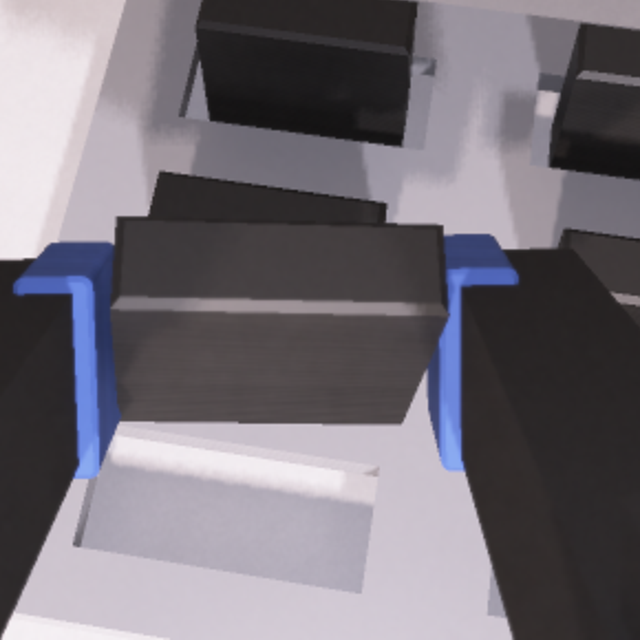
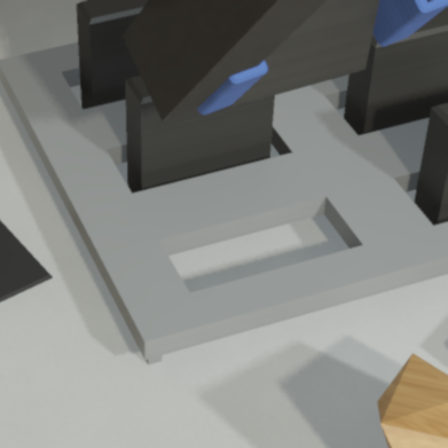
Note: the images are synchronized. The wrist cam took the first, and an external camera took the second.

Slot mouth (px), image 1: (228, 505)
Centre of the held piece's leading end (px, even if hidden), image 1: (261, 385)
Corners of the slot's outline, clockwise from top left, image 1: (102, 422), (379, 466), (361, 594), (72, 546)
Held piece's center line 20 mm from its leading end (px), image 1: (273, 313)
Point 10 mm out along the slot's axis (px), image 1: (222, 485)
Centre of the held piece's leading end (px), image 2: (284, 79)
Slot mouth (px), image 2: (260, 242)
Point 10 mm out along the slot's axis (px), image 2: (263, 205)
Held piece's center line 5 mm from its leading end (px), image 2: (288, 56)
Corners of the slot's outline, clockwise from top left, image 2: (159, 240), (326, 196), (363, 245), (189, 292)
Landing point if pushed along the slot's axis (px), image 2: (273, 221)
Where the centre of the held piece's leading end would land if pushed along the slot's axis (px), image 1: (273, 474)

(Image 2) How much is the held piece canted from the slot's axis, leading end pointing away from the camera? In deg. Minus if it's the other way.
-5

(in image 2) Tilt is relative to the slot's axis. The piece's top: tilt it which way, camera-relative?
Toward the camera.

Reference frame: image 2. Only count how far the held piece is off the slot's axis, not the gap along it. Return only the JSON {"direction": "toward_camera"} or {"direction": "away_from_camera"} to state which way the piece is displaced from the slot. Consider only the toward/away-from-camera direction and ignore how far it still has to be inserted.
{"direction": "away_from_camera"}

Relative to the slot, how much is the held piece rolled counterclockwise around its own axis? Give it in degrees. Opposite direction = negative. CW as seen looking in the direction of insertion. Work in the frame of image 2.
10

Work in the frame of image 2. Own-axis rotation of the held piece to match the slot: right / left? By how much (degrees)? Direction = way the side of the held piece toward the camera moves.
10° left

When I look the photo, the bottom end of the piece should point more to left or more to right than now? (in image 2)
right

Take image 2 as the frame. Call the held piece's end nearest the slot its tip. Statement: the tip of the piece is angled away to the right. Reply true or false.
false
